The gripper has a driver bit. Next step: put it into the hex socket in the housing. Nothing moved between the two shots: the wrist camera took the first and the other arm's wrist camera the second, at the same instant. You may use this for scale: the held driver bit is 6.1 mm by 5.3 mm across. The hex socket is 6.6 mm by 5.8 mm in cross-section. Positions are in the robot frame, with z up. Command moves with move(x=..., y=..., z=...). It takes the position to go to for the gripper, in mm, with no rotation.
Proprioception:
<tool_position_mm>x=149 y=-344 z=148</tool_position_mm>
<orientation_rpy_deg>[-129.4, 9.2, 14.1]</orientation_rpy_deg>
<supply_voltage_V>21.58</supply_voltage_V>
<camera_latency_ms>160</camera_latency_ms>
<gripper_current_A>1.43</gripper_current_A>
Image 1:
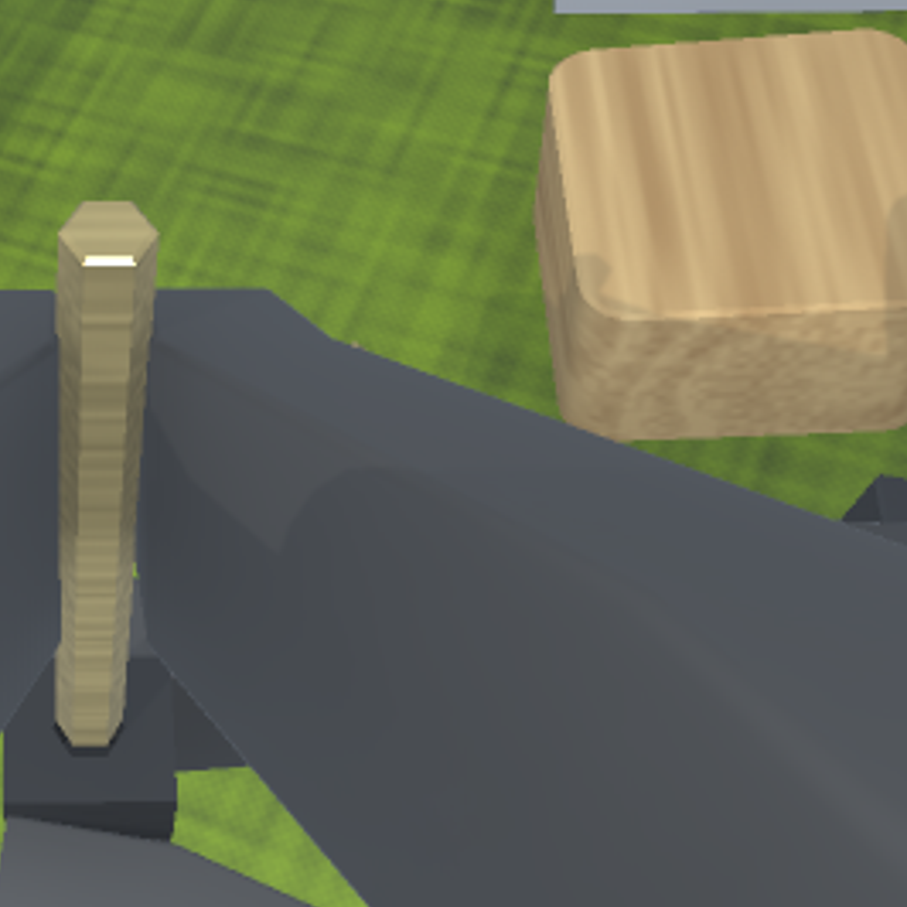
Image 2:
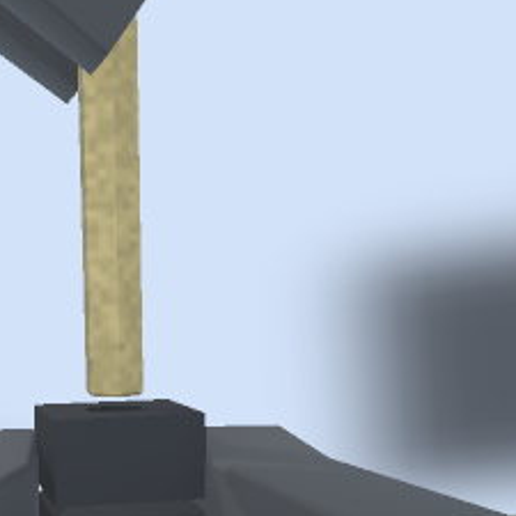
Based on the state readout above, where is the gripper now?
x=149 y=-344 z=148
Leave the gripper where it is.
move(x=149, y=-344, z=148)
